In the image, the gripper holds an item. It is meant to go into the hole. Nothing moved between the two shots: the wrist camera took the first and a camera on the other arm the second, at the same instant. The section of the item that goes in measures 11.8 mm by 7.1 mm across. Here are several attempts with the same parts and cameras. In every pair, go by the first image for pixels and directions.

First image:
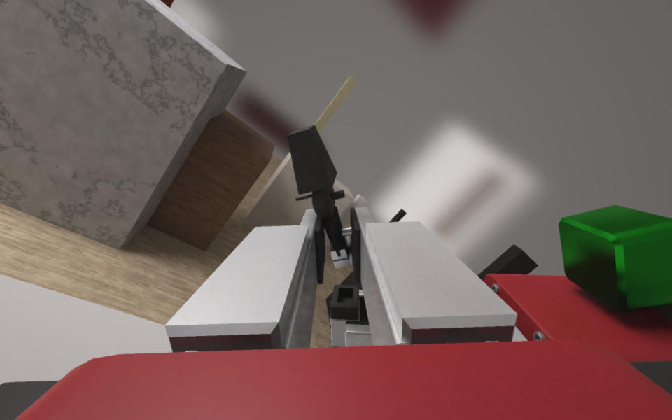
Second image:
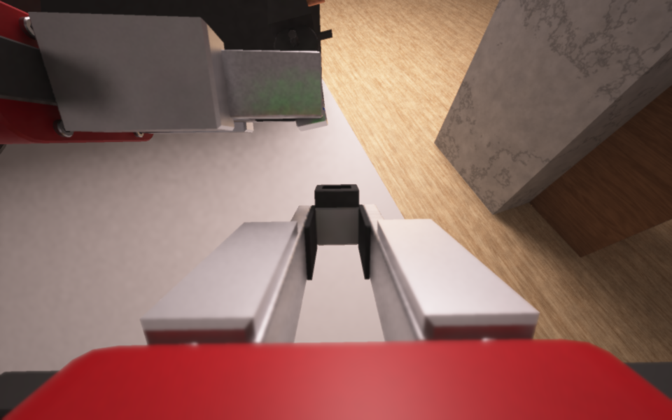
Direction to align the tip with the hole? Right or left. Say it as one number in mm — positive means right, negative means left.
-0.1
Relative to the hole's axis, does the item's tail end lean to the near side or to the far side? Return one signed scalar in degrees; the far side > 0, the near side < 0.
-10
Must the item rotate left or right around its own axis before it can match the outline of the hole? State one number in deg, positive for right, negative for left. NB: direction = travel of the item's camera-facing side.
1
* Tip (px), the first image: (344, 259)
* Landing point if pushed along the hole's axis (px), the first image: (345, 306)
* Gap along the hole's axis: 24.3 mm

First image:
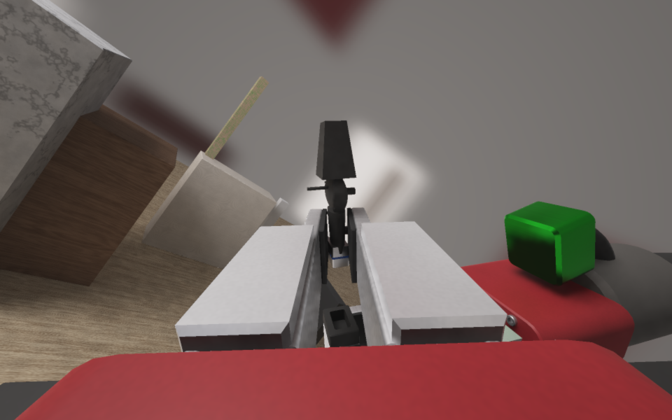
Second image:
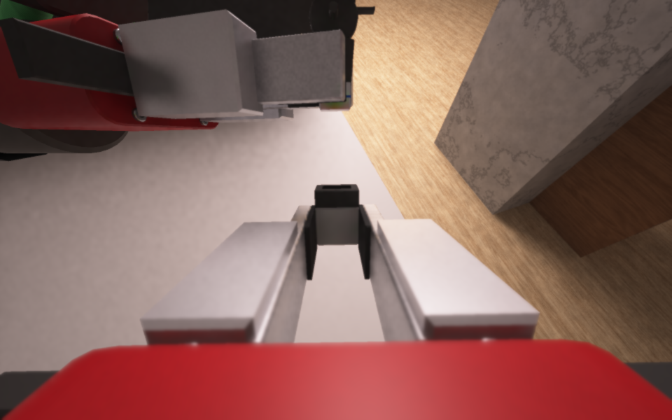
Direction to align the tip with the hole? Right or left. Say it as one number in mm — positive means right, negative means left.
0.0
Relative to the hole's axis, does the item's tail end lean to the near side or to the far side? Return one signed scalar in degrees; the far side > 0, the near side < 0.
0
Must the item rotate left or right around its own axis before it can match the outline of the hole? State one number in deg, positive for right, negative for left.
0
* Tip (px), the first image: (337, 260)
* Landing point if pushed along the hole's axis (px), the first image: (339, 319)
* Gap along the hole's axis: 30.0 mm

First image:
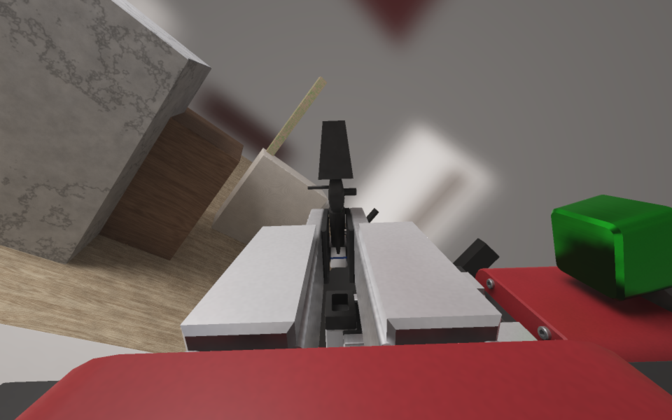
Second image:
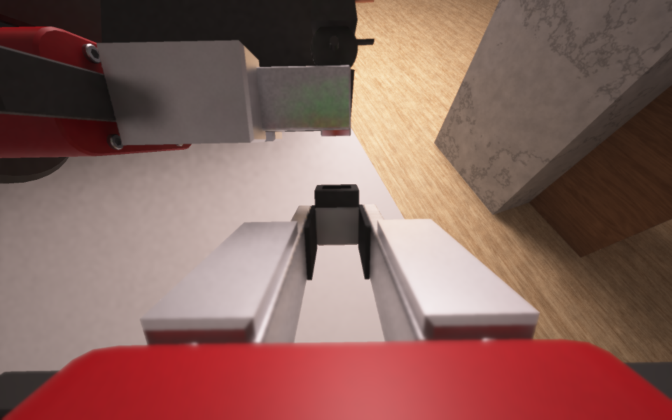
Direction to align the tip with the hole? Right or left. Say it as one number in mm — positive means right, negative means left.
0.0
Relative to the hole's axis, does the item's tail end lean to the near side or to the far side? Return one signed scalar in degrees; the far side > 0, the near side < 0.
0
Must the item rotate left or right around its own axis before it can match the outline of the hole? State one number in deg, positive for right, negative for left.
0
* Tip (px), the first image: (338, 260)
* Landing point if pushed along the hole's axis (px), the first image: (340, 301)
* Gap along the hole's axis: 20.5 mm

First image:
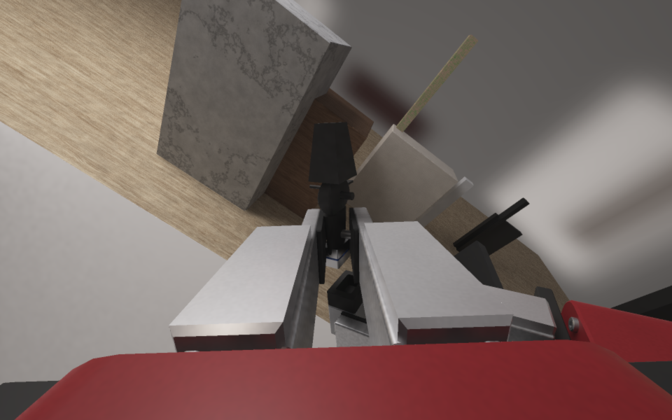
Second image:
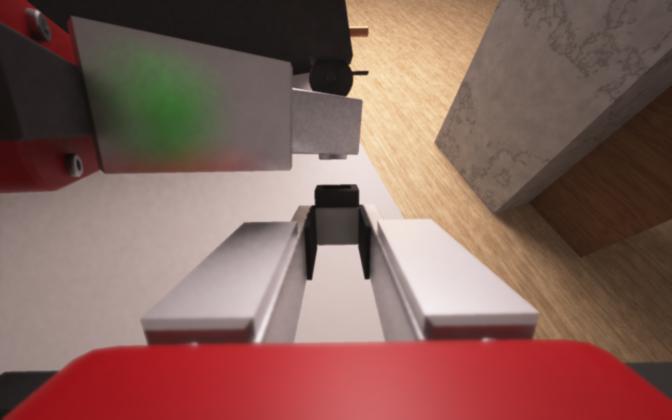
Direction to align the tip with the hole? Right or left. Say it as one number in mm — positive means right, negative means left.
4.5
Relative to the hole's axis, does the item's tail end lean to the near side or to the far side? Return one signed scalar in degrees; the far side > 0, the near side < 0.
-1
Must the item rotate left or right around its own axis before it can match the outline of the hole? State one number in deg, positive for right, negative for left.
-2
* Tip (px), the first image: (337, 260)
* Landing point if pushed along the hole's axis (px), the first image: (339, 282)
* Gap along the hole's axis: 11.4 mm

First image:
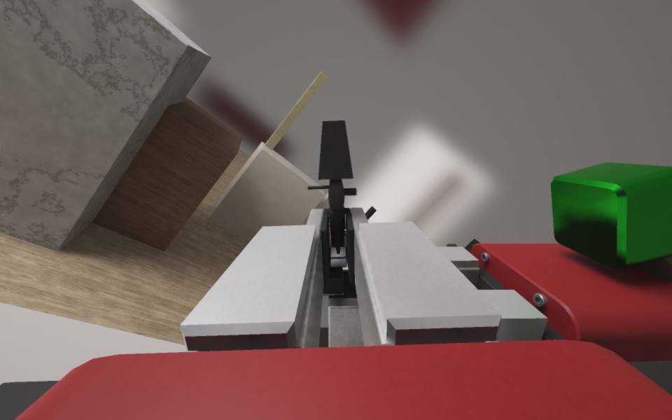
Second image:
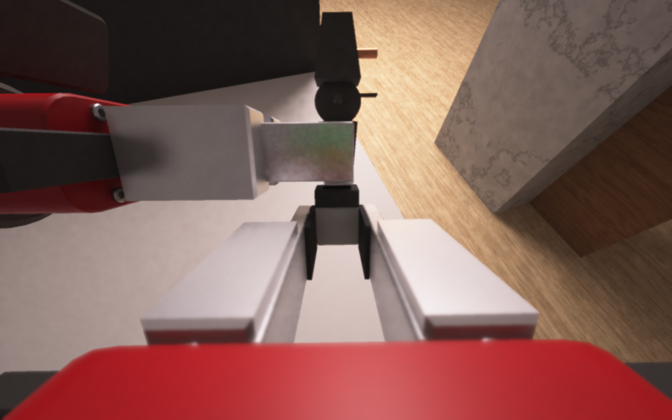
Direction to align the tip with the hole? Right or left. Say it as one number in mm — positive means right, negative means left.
-4.9
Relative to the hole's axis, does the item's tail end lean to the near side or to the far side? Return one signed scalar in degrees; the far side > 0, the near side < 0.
0
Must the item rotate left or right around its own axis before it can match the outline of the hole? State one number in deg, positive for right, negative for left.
0
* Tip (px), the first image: (338, 260)
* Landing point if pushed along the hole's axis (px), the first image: (338, 266)
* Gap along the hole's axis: 2.4 mm
